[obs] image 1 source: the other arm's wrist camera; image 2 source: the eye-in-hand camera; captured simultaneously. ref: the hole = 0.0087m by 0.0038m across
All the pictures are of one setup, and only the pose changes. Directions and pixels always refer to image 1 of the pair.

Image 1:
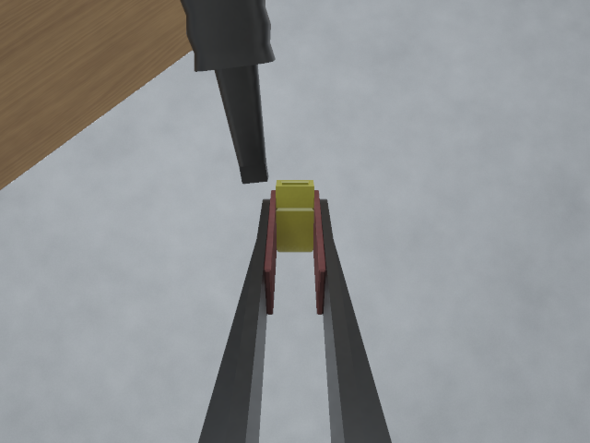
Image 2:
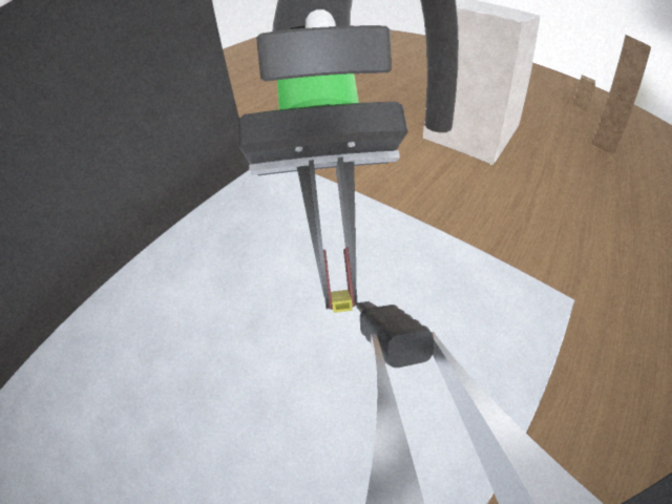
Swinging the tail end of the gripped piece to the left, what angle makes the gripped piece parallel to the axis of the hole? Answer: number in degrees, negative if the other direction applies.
-7

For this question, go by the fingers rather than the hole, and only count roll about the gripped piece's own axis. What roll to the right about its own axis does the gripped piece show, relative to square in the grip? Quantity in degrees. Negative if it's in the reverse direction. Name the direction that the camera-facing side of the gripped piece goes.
4
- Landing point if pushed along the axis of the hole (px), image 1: [255, 183]

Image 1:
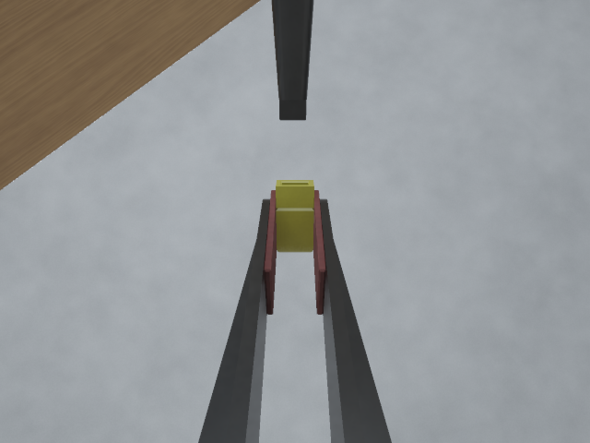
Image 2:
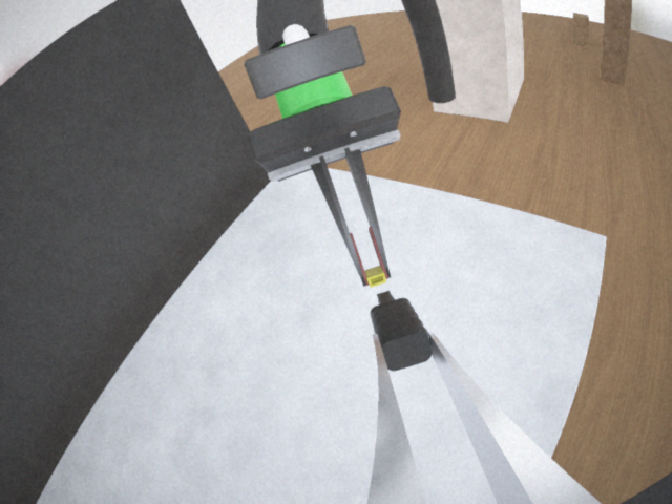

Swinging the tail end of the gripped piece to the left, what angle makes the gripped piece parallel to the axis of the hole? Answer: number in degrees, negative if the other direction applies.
0

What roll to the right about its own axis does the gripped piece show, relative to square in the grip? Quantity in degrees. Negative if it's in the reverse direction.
17

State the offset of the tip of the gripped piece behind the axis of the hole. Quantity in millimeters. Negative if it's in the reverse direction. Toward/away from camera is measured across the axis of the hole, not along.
4.2
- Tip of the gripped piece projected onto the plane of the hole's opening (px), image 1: [293, 179]

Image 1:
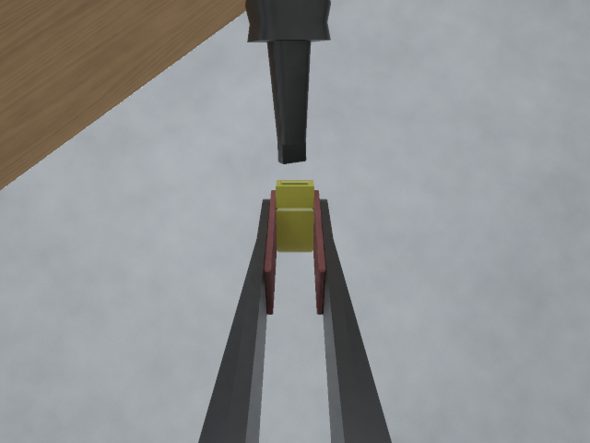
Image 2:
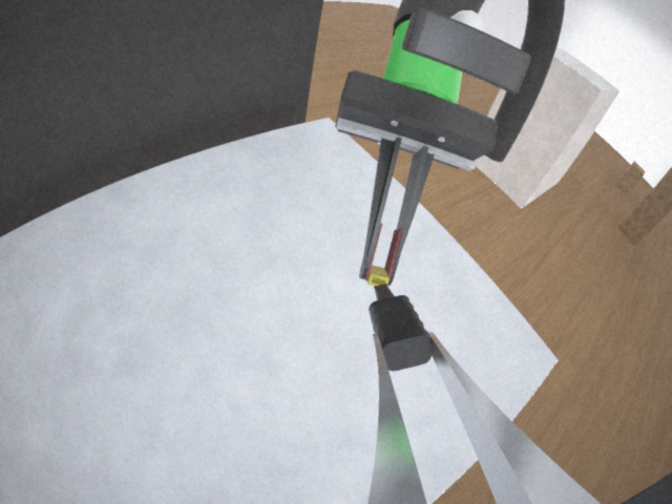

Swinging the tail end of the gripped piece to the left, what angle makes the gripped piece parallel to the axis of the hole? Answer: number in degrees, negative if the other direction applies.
-1

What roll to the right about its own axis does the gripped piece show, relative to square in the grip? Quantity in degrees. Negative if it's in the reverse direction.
13

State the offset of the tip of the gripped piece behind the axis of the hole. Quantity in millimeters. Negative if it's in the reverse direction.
1.1
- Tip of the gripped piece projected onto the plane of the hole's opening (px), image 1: [292, 182]

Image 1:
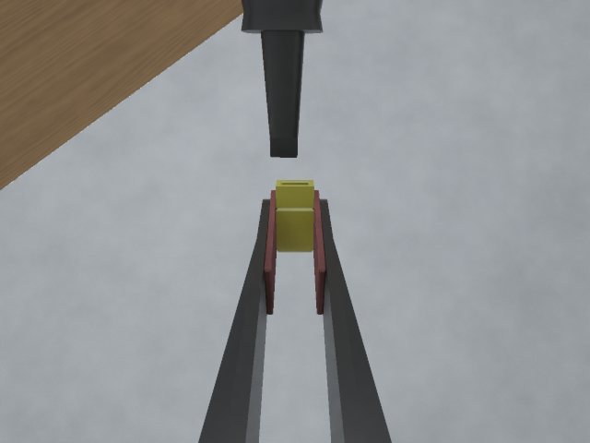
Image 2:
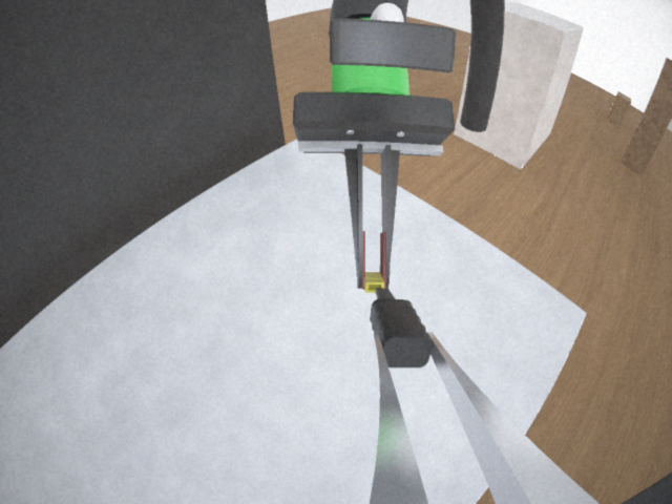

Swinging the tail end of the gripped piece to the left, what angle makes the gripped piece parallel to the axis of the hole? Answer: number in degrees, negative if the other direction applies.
0

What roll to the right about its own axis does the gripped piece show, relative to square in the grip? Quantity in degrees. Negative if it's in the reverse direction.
-4

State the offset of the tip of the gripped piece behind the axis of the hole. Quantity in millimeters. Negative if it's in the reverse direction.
-1.4
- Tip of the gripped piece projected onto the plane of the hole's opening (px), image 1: [284, 184]

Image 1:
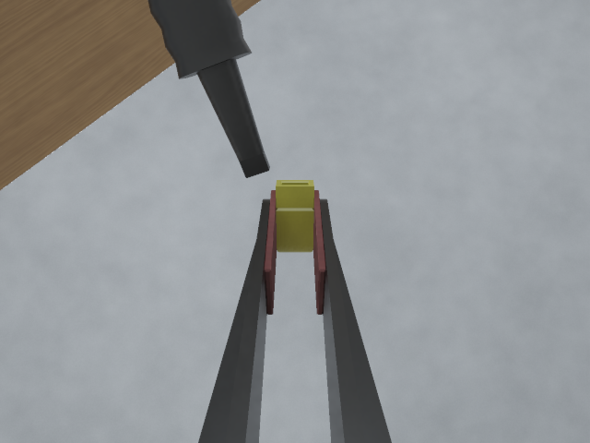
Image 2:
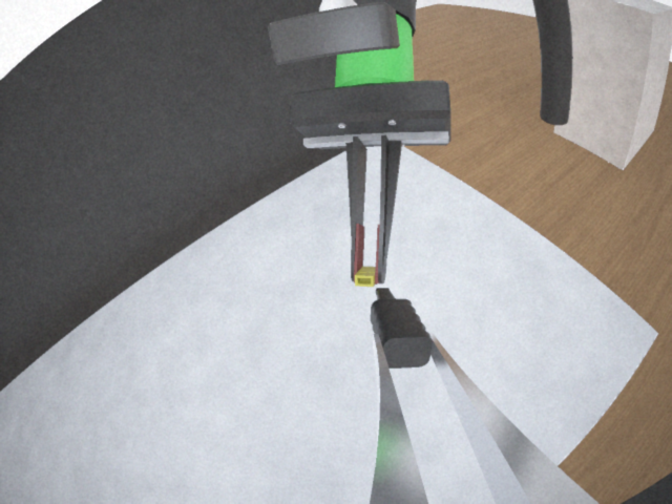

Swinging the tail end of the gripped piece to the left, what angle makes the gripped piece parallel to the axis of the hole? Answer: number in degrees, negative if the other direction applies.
-19

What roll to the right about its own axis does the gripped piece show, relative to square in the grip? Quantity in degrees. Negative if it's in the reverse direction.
0

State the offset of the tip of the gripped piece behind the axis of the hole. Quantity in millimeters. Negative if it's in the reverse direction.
5.2
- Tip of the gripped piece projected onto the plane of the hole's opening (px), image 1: [258, 179]
